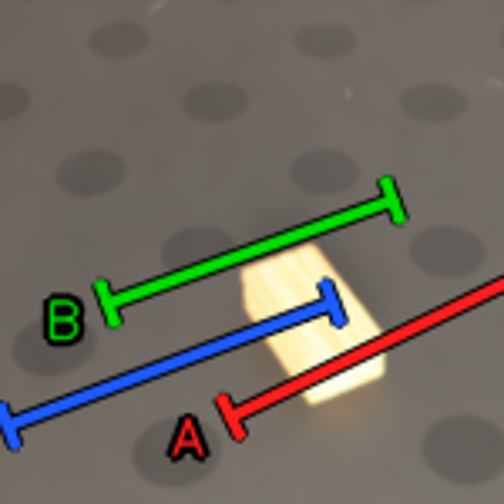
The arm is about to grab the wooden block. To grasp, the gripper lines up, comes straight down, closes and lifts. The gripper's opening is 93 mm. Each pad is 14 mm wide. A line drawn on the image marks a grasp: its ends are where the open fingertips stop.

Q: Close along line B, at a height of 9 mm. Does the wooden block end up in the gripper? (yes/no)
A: no
